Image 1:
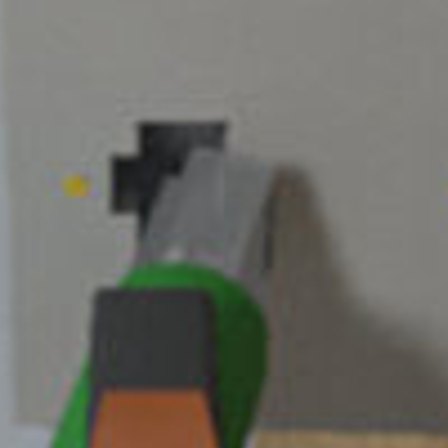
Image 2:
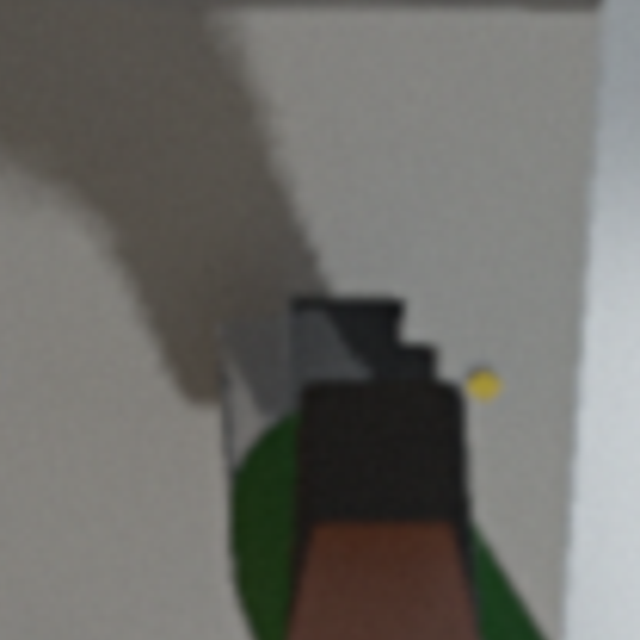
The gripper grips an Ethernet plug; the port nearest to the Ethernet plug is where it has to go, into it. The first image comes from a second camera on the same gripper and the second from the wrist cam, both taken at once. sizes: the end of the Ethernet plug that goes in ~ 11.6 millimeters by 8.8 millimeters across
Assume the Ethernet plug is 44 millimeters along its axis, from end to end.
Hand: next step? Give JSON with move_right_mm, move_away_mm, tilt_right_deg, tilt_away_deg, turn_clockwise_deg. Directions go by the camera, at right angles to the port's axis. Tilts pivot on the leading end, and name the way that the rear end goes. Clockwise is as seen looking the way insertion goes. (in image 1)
{"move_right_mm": -4.3, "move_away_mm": -0.6, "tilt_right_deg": 15, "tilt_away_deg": -8, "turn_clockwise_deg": 1}
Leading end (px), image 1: (234, 207)
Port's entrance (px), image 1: (180, 186)
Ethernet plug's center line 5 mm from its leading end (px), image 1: (221, 247)
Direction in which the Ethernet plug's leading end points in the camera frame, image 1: [0.30, -0.57, 0.76]
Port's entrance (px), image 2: (344, 380)
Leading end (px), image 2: (273, 402)
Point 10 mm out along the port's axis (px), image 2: (342, 479)
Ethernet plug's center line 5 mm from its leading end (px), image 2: (291, 439)
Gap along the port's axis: 2.8 mm
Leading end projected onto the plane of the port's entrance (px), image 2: (274, 376)
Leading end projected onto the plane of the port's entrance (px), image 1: (233, 189)
